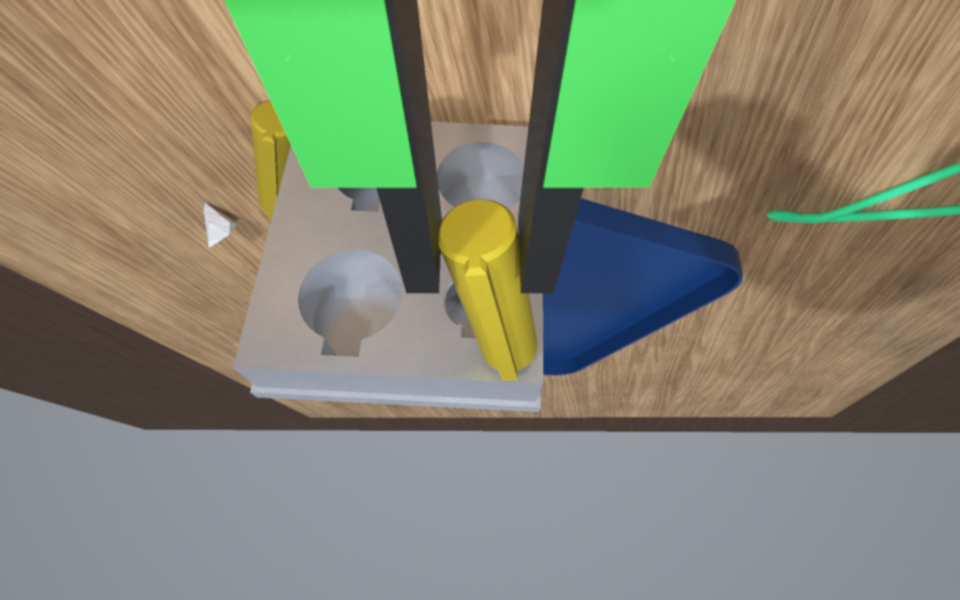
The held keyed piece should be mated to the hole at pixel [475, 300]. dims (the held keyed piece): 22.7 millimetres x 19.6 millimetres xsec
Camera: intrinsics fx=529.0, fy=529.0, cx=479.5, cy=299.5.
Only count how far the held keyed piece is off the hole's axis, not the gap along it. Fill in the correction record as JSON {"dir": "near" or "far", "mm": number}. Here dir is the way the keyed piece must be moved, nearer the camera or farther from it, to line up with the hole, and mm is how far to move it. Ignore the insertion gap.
{"dir": "far", "mm": 18}
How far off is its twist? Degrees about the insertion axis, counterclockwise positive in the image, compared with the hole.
+2.6
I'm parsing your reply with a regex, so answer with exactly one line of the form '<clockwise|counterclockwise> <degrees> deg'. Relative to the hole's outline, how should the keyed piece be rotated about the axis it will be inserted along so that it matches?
clockwise 2.6 deg
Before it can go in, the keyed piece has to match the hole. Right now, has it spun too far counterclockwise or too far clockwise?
counterclockwise
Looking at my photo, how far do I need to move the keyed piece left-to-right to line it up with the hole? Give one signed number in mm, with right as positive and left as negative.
-14 mm
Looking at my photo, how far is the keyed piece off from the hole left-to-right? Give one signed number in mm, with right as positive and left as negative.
+14 mm
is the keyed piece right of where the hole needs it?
yes
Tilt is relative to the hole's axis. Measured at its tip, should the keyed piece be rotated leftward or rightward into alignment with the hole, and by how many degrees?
Leftward, 11.6°
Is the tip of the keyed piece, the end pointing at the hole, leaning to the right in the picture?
Yes
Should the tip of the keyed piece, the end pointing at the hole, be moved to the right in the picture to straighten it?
No
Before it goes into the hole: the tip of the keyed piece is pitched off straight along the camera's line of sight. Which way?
Toward the lens
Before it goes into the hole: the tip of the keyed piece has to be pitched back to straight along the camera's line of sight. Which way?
Away from the lens
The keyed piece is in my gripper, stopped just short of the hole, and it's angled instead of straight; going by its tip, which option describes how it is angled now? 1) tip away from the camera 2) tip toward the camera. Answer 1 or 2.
2
